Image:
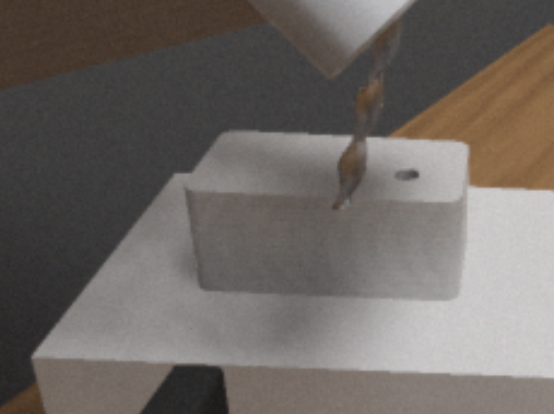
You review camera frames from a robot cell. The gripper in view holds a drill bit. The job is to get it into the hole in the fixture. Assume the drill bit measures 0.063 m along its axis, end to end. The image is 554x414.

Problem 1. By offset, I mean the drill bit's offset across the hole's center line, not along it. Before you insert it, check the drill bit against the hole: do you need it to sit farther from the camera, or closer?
Farther

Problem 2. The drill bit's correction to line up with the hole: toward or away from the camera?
Away

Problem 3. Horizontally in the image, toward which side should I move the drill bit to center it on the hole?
The right.

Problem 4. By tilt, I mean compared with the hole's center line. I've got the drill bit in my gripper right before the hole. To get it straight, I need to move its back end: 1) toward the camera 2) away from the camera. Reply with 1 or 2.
2

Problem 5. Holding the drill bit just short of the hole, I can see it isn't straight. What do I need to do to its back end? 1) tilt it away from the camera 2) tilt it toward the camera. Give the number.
1

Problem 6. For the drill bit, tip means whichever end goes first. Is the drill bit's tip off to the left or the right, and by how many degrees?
The left, 14°
